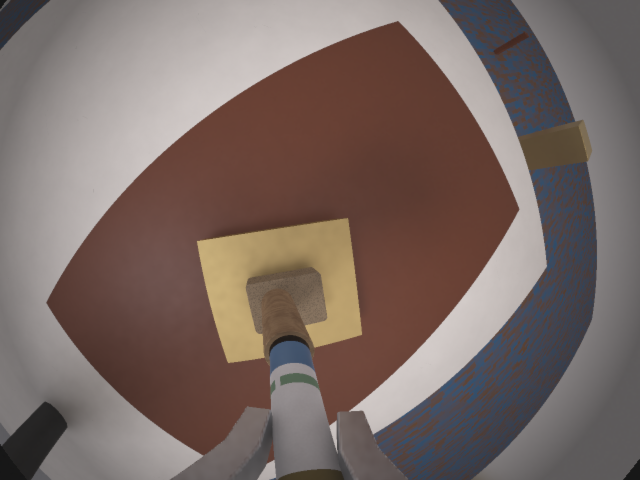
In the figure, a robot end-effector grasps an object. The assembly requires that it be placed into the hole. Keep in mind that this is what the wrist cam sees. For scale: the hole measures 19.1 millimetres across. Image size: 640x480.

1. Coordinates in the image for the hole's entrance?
(289, 353)
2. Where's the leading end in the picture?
(290, 355)
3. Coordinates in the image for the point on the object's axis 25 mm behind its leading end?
(295, 397)
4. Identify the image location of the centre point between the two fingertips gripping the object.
(304, 423)
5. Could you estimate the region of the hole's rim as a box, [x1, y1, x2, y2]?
[268, 335, 309, 369]
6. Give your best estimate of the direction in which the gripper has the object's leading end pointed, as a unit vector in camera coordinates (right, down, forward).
[-0.19, -0.19, 0.96]
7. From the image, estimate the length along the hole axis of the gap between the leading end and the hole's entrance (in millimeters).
3
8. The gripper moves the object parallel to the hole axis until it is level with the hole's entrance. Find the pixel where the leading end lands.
(289, 352)
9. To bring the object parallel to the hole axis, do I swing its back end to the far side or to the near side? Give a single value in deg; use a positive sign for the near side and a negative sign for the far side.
9
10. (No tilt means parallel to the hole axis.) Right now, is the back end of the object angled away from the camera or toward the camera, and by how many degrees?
Away from the camera, 9 degrees
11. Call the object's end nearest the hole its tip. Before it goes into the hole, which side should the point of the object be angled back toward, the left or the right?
It should be angled back toward the left.
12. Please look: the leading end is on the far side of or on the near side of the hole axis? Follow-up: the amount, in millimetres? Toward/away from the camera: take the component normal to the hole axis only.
0 mm
